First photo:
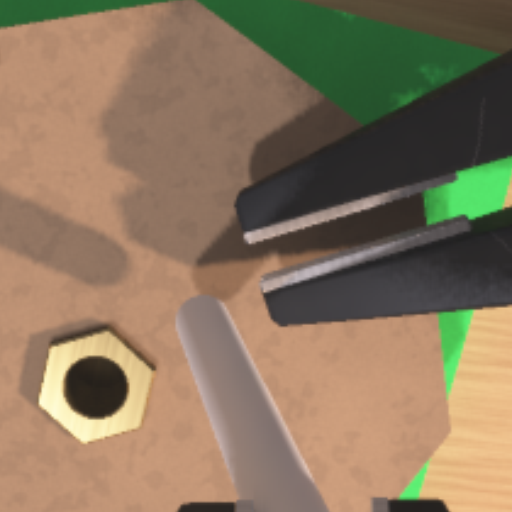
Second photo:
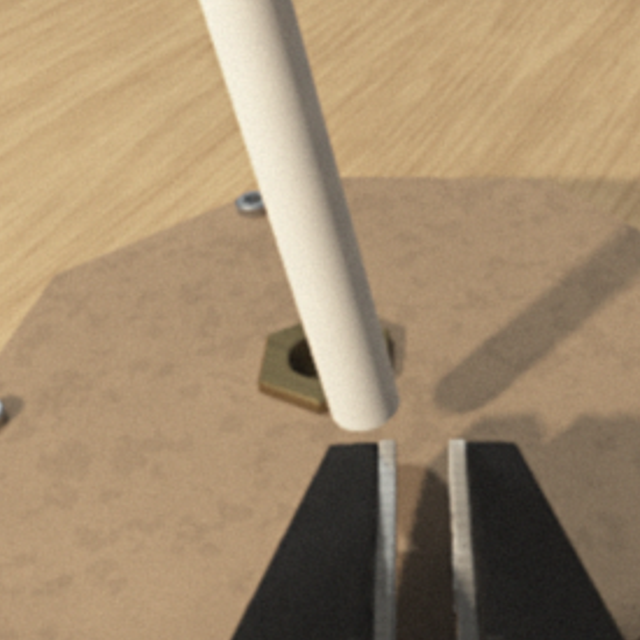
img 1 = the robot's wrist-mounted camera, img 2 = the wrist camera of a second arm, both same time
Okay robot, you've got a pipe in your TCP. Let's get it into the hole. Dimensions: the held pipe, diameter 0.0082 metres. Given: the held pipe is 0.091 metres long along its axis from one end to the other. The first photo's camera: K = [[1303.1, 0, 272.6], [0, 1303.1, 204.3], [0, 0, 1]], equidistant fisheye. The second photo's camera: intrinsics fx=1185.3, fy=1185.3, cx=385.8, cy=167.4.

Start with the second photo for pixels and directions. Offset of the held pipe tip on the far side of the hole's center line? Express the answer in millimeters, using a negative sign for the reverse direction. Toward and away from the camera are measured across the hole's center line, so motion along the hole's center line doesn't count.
-20.6

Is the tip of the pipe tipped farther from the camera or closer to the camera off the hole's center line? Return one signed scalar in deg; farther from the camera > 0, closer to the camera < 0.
+4

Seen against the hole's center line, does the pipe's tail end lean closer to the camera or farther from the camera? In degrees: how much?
4° closer
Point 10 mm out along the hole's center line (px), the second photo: [315, 293]
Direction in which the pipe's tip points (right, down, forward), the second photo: [0.20, 0.81, 0.55]
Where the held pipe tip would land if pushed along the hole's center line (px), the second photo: [372, 452]
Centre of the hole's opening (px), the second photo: [324, 353]
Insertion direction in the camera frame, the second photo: [0.09, 0.87, 0.49]
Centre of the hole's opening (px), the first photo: [95, 387]
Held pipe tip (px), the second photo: [365, 404]
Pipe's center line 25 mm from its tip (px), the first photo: [228, 380]
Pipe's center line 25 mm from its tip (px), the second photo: [317, 240]
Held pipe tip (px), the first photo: [202, 321]

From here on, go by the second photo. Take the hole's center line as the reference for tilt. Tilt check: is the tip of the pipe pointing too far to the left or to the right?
right
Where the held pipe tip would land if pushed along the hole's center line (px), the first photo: [201, 309]
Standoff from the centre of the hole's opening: 7.5 mm

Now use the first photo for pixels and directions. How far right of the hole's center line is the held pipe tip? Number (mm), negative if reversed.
+15.7

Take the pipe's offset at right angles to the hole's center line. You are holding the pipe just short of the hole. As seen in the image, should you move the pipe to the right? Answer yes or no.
No
